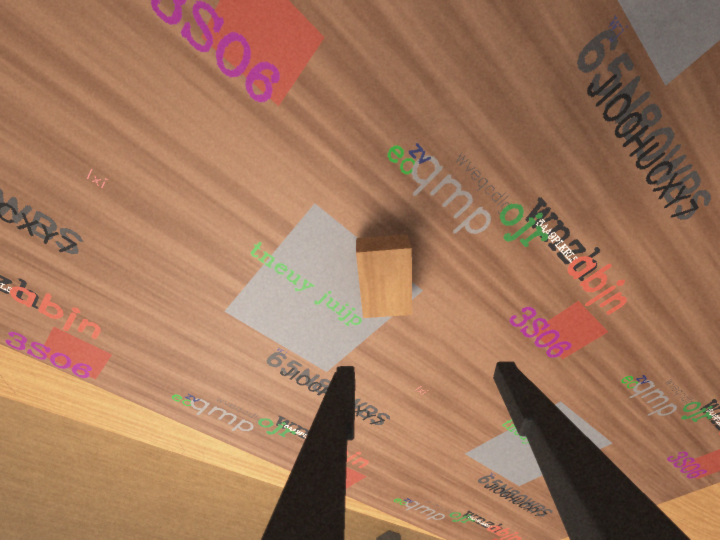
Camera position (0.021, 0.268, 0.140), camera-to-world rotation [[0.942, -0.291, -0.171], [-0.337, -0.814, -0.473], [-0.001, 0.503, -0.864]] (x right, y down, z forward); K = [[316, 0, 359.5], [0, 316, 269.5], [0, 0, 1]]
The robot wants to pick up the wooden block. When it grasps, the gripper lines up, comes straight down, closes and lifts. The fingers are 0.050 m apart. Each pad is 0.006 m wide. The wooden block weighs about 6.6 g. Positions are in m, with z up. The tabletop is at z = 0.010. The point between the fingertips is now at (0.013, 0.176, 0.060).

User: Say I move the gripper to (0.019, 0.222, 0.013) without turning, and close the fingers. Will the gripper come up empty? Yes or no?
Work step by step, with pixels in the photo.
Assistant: Open fingertips: (331, 210) and (451, 205)
Their height above the table: 0.003 m
Way in: clear.
Between the pads: nothing. They close 0.011 m to the side of it.
Answer: Yes

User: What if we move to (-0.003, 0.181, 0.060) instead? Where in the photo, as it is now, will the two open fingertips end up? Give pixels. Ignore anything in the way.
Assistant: (309, 375) and (447, 371)

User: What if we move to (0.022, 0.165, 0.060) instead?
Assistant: (388, 387) and (523, 383)

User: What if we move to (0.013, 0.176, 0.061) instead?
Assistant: (354, 376) and (495, 373)

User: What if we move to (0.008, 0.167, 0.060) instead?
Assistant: (350, 391) and (484, 388)

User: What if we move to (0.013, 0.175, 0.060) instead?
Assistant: (356, 375) and (494, 372)

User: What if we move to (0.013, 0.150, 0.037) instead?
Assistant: (374, 372) and (484, 369)
